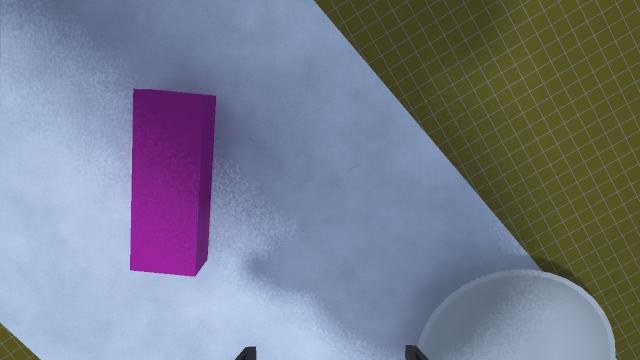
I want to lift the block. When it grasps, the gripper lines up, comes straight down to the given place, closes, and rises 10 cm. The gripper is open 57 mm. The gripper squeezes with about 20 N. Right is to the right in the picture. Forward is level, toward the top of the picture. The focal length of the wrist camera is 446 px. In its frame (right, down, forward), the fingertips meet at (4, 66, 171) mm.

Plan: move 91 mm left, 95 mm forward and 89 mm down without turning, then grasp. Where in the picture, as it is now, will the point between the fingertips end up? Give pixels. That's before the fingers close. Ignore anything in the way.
(161, 98)

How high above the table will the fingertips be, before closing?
18 mm

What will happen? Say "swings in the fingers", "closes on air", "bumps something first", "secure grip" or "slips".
secure grip

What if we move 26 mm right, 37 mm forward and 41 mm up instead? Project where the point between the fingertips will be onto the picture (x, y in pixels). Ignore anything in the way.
(427, 315)

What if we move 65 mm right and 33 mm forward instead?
(507, 271)

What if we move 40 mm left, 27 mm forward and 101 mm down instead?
(261, 214)

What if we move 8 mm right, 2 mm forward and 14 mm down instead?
(350, 327)
